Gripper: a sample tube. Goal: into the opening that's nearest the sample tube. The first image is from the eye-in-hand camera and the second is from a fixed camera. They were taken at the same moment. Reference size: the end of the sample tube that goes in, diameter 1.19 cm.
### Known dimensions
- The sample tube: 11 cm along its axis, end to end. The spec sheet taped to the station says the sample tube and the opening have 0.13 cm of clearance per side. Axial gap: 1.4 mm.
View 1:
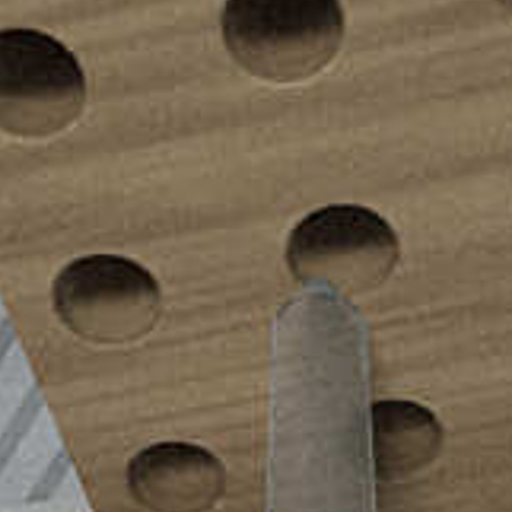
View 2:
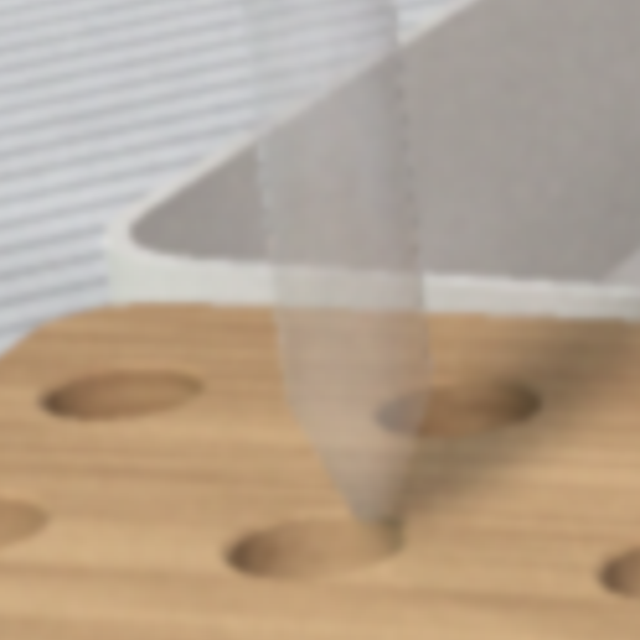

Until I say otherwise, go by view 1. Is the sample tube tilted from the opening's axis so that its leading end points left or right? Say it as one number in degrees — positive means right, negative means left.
0

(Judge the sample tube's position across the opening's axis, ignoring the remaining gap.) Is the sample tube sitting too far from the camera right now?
Yes

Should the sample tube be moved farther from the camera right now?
No
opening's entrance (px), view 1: (342, 254)
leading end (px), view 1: (318, 285)
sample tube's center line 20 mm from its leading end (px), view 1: (319, 374)
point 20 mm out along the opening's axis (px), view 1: (345, 341)
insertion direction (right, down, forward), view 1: [-0.01, -0.60, 0.80]
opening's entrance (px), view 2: (315, 543)
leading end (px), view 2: (372, 515)
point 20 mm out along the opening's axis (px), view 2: (289, 308)
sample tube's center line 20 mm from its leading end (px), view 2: (347, 280)
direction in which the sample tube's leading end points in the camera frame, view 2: [0.09, 0.90, 0.43]
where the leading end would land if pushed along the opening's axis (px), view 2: (373, 531)
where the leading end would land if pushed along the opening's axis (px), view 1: (318, 279)
